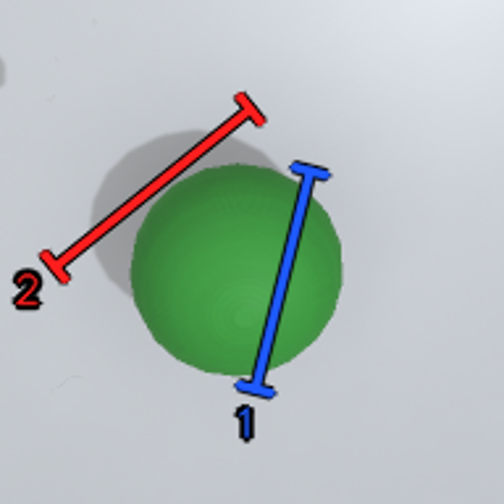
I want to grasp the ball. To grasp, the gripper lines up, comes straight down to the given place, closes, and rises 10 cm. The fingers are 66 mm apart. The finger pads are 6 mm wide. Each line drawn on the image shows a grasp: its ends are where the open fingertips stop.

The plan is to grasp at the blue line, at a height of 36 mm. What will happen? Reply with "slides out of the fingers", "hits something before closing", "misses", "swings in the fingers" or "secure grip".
secure grip
